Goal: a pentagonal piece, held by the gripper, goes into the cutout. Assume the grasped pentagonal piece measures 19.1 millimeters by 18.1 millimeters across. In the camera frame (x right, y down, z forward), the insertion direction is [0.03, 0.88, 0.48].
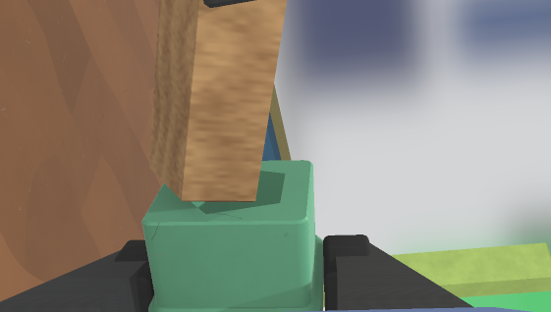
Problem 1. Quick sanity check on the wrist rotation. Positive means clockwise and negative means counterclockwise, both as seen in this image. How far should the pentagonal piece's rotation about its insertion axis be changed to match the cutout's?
2.4°
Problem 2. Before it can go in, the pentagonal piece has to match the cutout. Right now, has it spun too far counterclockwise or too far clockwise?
counterclockwise
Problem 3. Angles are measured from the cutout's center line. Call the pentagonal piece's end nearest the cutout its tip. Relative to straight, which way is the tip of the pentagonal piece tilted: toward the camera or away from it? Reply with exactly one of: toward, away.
away
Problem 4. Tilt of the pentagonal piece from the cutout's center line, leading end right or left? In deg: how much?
left, 11.7°
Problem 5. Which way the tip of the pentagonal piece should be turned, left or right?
It should be turned to the right.
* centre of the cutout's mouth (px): (234, 188)
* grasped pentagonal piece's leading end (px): (209, 179)
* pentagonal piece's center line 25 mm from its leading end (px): (226, 29)
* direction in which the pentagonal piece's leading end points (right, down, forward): [-0.18, 0.85, 0.49]
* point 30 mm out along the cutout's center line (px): (216, 2)
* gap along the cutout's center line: 2 mm
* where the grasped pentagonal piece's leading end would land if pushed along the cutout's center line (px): (210, 190)
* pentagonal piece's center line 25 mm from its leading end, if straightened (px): (191, 25)
